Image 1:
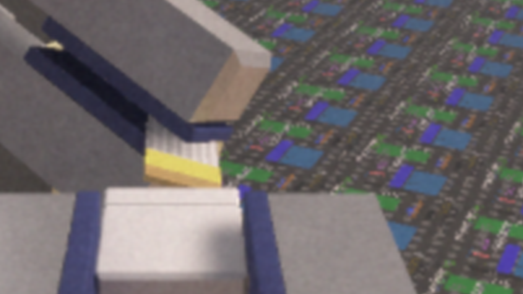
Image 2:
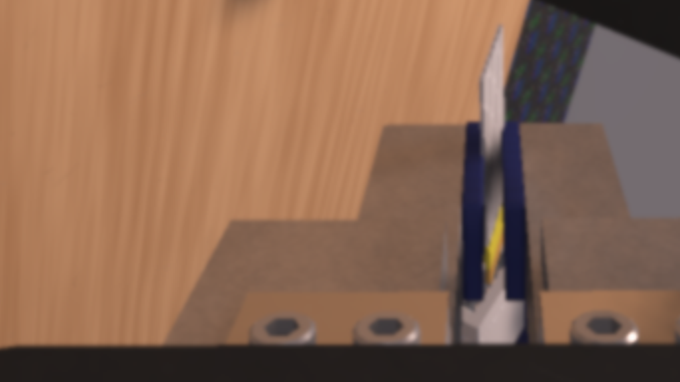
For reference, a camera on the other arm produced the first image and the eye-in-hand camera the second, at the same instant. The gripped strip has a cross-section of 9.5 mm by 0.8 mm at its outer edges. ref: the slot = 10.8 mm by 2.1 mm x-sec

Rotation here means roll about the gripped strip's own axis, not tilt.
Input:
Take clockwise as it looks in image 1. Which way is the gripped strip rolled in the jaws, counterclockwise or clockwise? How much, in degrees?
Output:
15° counterclockwise

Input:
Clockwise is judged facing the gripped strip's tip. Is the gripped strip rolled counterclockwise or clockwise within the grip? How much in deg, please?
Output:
15° counterclockwise

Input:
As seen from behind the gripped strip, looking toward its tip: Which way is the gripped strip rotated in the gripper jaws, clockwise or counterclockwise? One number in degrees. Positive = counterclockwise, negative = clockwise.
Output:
-15
